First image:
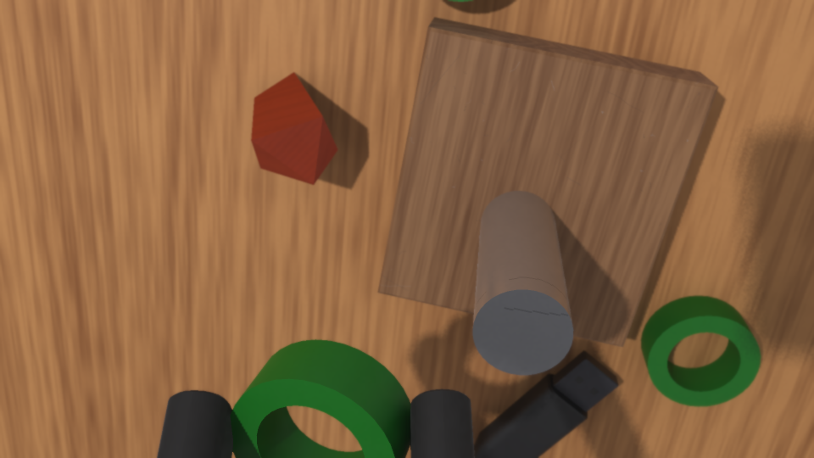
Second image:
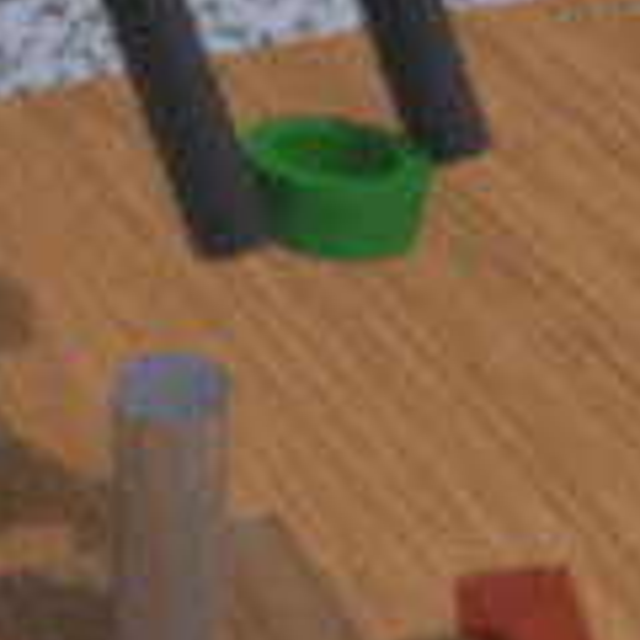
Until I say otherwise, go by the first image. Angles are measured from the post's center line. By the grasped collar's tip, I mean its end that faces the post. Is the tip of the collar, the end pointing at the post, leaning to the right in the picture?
Yes
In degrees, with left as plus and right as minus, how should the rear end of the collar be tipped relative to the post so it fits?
-8.2°
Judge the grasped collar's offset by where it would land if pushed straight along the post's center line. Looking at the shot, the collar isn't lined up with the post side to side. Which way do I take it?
Right
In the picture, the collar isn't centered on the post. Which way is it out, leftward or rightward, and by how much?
Leftward, 28.3 mm
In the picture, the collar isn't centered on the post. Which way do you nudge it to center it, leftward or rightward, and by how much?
Rightward, 28.3 mm
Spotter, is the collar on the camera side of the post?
No
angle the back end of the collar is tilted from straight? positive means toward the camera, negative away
-2.7°
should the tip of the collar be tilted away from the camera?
yes
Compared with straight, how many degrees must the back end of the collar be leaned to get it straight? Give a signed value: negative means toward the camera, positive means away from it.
-2.7°
